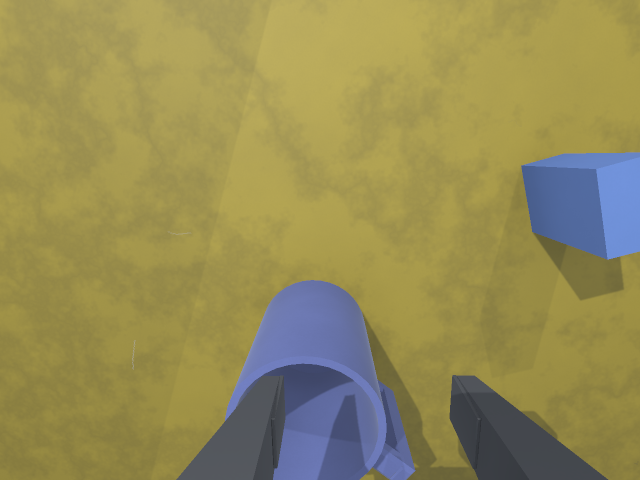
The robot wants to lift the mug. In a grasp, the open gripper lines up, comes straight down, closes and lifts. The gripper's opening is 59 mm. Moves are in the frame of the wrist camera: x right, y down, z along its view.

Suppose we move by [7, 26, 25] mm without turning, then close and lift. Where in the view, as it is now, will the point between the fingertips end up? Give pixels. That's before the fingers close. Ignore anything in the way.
[375, 433]

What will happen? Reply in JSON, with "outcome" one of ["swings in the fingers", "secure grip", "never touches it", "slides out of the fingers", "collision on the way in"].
{"outcome": "never touches it"}
